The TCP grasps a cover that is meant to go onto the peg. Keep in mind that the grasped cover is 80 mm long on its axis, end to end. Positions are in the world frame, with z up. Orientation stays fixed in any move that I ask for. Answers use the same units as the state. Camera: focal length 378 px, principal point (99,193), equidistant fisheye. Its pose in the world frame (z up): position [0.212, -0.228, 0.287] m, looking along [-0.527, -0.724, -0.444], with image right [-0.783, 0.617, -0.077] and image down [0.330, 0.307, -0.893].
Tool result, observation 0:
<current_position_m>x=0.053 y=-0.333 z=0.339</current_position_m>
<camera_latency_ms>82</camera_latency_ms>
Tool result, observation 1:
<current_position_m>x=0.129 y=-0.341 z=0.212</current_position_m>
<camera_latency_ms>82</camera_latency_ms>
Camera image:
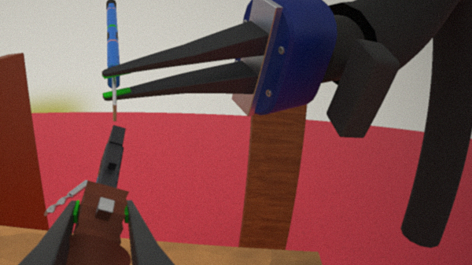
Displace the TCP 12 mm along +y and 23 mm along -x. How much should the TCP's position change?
x=-0.023 y=0.012 z=0.000
